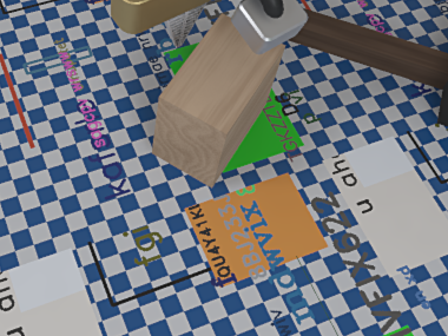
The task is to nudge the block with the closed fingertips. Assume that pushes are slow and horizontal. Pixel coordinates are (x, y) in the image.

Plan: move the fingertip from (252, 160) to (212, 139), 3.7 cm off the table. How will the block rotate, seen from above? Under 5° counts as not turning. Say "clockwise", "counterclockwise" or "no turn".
clockwise

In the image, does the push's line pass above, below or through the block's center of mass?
Below it

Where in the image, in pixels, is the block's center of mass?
(216, 100)

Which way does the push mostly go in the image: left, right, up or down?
left
